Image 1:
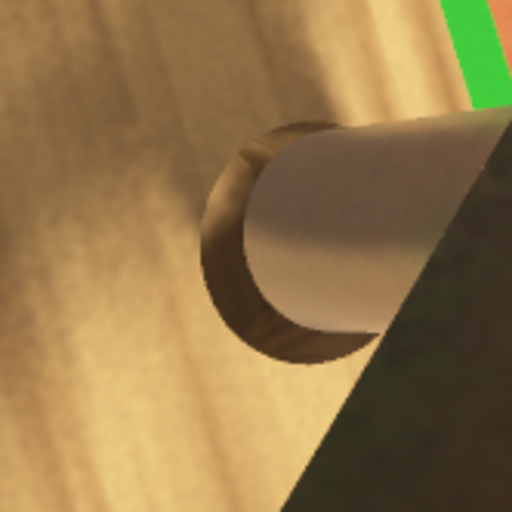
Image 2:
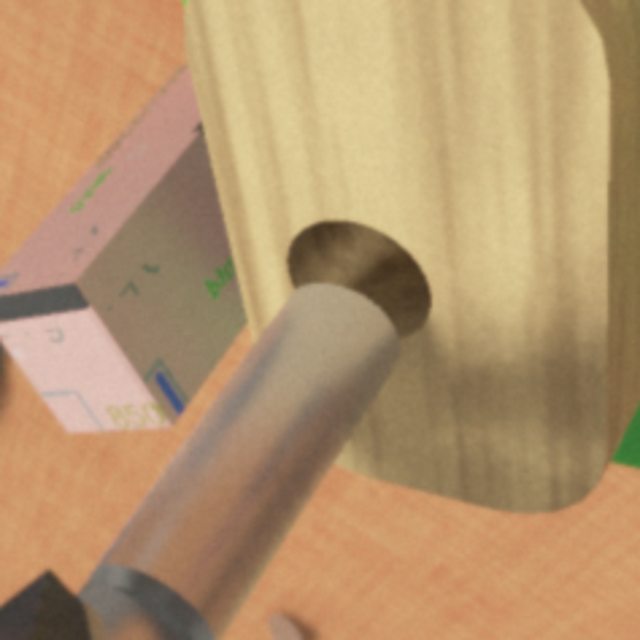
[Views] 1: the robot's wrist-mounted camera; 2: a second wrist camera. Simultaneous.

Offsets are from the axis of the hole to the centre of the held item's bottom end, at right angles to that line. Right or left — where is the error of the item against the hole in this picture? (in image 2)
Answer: Right

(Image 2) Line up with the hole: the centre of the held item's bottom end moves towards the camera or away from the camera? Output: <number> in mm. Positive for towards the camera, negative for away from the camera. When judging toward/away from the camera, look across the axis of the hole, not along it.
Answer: 0.4

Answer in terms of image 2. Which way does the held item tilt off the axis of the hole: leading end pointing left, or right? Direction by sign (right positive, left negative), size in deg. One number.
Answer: 0.0

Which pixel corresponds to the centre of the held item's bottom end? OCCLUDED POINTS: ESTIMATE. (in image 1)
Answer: (327, 230)

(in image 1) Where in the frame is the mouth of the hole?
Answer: (312, 241)

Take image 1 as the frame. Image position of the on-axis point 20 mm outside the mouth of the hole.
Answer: (464, 234)

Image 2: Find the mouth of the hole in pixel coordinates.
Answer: (357, 282)

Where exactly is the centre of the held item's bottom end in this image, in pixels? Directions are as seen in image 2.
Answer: (346, 325)

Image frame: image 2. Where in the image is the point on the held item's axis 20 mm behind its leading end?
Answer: (246, 472)

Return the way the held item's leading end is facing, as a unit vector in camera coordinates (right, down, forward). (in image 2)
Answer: [0.55, -0.70, 0.46]

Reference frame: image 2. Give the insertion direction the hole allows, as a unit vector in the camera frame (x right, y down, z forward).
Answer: [0.55, -0.70, 0.46]

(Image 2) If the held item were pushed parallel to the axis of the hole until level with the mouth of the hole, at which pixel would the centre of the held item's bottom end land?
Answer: (368, 292)

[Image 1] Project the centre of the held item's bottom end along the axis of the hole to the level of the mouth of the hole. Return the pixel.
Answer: (294, 231)
